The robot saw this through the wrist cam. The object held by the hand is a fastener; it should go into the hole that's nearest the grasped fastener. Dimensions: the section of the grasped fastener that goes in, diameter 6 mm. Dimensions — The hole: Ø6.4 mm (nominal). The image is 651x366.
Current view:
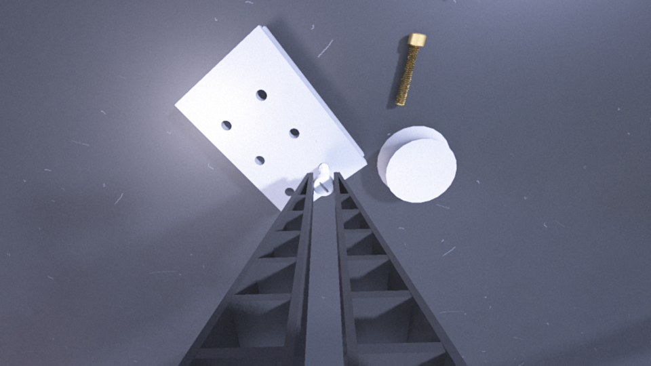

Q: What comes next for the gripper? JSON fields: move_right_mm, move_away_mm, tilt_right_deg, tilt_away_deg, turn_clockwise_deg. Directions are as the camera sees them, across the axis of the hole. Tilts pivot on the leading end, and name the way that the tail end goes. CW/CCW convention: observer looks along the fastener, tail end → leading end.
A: {"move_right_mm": -0.2, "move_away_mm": 0.0, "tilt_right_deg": 0, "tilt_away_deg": 0, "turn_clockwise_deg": 0}

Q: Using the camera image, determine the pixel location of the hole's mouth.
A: (323, 167)

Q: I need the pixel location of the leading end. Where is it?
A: (323, 167)

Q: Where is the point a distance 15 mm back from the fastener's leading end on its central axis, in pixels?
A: (323, 178)

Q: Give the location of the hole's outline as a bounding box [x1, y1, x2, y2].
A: [318, 162, 328, 172]

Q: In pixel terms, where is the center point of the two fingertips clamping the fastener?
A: (323, 180)

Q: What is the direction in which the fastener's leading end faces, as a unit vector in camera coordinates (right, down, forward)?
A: [-0.01, -0.44, 0.90]

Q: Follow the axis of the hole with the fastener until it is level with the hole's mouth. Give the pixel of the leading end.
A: (323, 167)

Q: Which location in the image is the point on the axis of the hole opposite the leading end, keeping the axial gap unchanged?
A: (323, 167)
